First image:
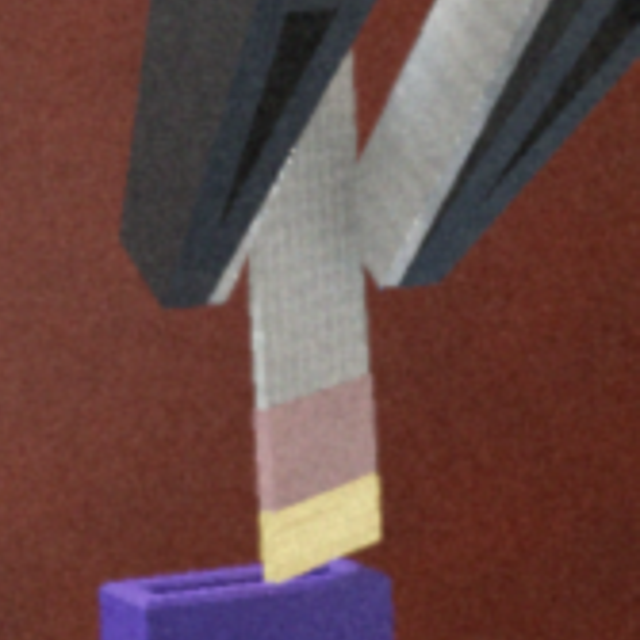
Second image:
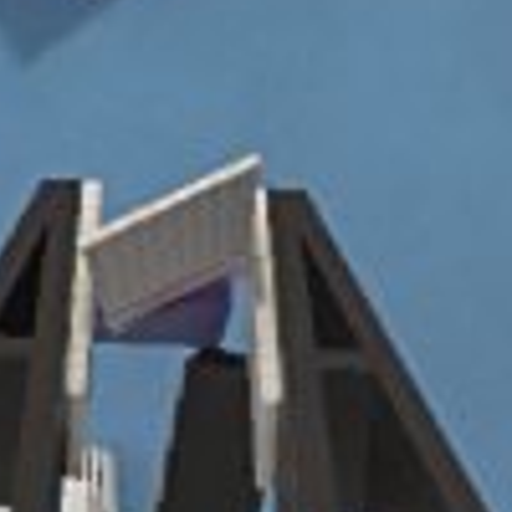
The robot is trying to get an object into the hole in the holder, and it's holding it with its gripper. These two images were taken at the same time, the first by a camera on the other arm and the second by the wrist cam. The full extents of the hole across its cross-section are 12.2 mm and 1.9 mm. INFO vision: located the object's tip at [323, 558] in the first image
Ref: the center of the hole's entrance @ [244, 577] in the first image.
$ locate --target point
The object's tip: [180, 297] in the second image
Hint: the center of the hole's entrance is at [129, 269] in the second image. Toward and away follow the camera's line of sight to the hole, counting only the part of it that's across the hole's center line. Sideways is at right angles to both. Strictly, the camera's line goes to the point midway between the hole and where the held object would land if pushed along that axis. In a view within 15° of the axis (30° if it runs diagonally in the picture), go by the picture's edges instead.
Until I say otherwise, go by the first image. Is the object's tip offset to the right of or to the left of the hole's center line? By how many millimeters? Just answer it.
4.3 mm right

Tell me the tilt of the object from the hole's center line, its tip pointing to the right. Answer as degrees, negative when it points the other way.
2

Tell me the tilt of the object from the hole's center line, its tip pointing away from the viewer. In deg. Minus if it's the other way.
1

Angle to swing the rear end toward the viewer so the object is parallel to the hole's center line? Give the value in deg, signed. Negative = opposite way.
-1

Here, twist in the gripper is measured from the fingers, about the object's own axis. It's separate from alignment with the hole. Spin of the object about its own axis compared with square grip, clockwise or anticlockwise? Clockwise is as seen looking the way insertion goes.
Anticlockwise

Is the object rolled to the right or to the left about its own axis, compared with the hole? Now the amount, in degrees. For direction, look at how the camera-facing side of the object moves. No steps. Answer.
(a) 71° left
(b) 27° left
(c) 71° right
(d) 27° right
d

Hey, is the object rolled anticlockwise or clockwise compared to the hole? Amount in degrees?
27° anticlockwise
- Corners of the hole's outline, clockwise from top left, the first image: [140, 585], [328, 563], [347, 569], [157, 593]
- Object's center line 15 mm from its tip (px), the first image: [309, 305]
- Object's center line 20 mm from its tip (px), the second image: [175, 254]
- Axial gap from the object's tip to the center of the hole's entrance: 1.2 mm
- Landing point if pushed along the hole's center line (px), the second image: [179, 299]
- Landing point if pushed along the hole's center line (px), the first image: [324, 578]
